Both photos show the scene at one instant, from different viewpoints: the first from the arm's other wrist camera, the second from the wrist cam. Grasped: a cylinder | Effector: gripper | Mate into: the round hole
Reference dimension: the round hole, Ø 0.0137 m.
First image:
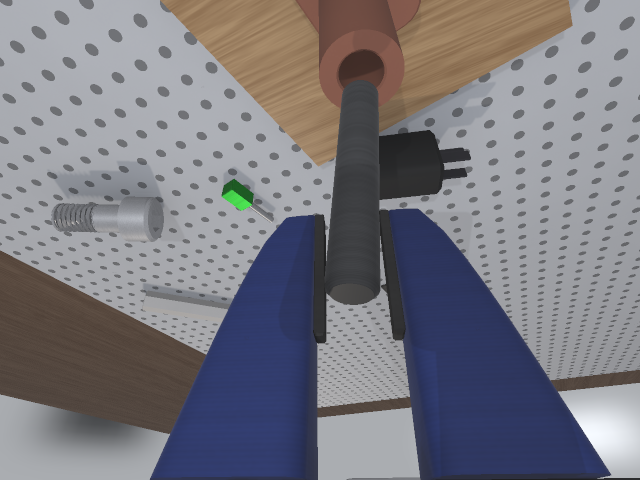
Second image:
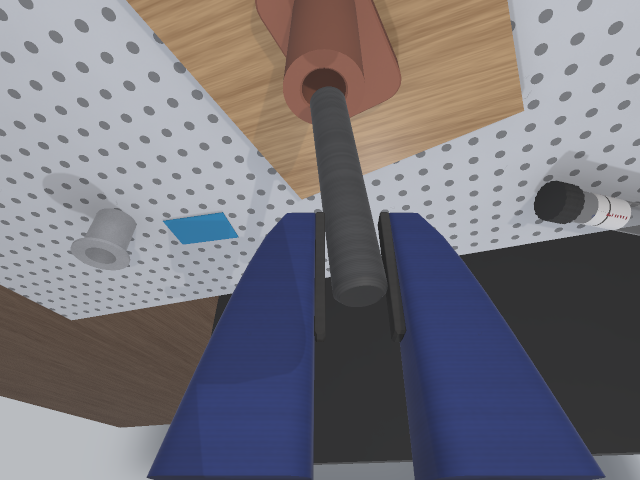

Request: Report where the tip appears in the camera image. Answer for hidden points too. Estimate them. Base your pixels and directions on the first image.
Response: (360, 94)

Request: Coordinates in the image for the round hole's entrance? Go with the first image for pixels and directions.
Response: (361, 74)

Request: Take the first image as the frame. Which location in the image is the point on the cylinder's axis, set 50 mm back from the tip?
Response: (354, 231)

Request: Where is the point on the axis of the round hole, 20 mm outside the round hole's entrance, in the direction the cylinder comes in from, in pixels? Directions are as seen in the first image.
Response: (367, 114)

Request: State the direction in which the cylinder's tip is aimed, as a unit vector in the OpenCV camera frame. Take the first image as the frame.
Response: [0.09, -0.80, 0.60]

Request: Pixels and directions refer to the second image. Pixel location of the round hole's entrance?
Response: (323, 90)

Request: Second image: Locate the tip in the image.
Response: (327, 101)

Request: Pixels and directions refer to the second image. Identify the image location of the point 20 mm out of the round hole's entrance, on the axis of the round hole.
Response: (323, 130)

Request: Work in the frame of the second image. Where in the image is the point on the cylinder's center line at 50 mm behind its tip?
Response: (350, 234)

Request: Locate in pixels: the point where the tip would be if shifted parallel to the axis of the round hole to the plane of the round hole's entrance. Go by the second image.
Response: (327, 86)

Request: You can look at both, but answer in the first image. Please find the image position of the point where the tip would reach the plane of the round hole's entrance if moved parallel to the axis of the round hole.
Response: (358, 79)

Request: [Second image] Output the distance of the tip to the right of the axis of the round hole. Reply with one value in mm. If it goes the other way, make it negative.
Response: 1.0

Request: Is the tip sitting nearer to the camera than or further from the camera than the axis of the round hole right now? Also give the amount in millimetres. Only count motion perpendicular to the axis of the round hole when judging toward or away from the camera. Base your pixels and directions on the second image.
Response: Nearer, 1.6 mm

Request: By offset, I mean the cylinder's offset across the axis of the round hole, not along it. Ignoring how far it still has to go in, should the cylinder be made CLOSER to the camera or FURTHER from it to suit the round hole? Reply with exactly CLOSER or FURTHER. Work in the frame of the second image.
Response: FURTHER
